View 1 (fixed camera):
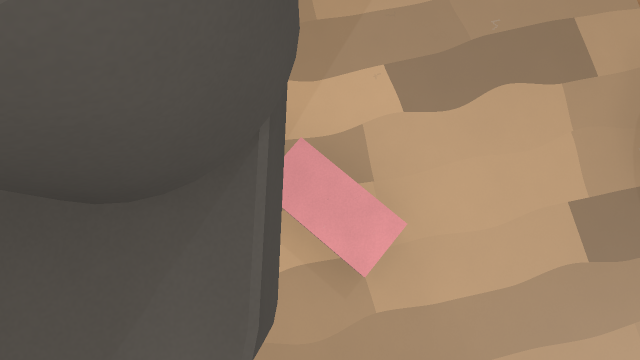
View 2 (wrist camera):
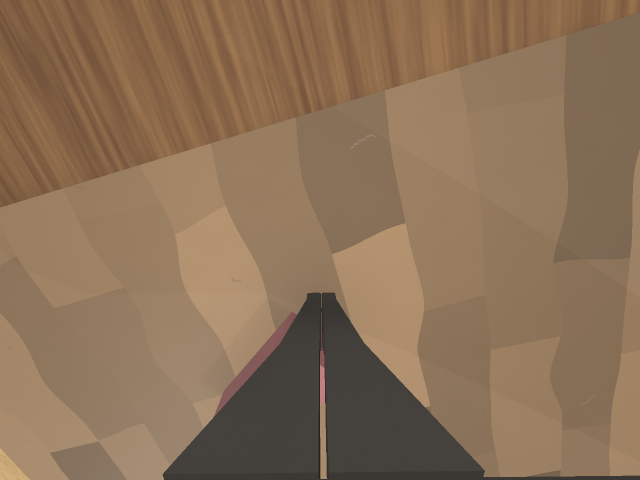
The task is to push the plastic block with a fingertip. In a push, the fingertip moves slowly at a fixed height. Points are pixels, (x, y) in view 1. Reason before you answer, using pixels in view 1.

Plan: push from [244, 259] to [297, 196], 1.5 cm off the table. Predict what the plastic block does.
Center of mass: [331, 207]
Looking along the push, its line passes 1.5 cm left of the center of mass.
Pushing on the left turns it clockwise.
Answer: It slides, and turns clockwise by about 25° (seen from above).
